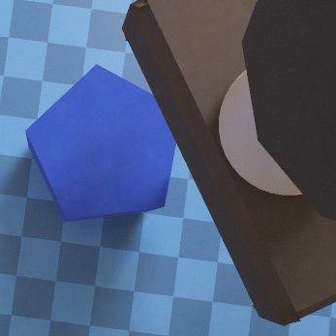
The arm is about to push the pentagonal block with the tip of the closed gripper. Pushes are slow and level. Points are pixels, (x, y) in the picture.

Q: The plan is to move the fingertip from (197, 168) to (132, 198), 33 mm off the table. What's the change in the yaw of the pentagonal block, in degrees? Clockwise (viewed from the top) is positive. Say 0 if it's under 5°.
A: 26

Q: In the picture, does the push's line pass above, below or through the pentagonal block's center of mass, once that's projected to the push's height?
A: Below it

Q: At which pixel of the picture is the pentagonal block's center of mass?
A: (102, 153)

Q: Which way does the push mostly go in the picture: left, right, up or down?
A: left
